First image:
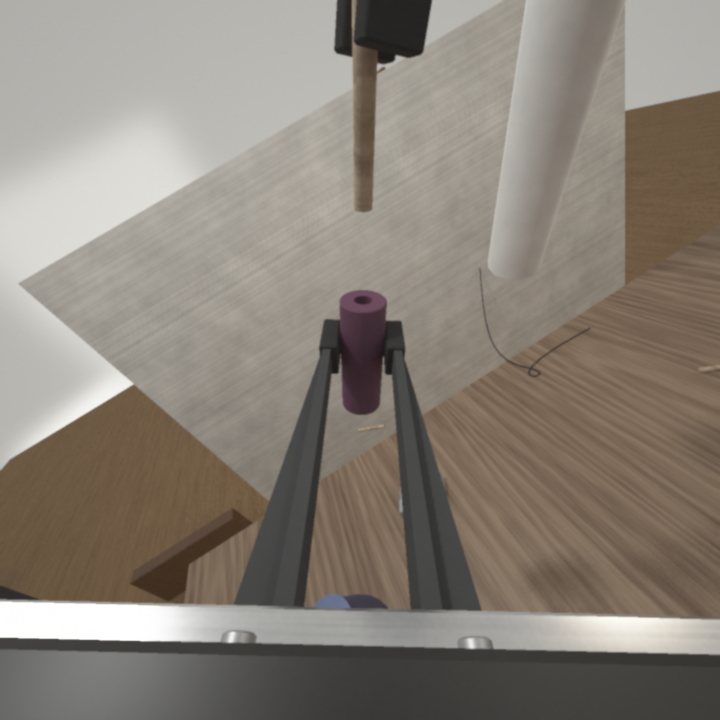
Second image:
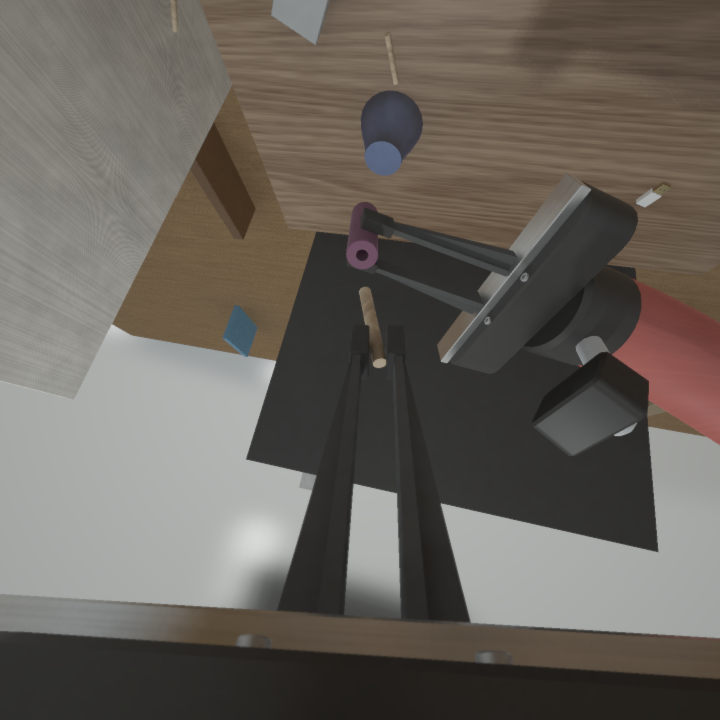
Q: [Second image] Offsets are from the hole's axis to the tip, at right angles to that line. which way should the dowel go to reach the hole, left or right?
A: left

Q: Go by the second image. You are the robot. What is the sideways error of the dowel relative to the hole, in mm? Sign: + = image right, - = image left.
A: +2.4 mm

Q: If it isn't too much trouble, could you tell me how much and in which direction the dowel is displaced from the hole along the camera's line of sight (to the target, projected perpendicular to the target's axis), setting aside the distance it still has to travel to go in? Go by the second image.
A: 1.3 mm away from the camera

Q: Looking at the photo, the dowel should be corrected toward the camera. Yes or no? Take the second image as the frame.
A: Yes

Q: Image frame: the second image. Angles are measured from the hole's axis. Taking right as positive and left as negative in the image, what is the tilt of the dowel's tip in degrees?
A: -9.2°

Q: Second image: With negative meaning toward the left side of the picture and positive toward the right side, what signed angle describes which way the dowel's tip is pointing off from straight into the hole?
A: -9.2°

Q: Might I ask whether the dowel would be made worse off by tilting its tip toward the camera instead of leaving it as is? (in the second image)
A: Yes
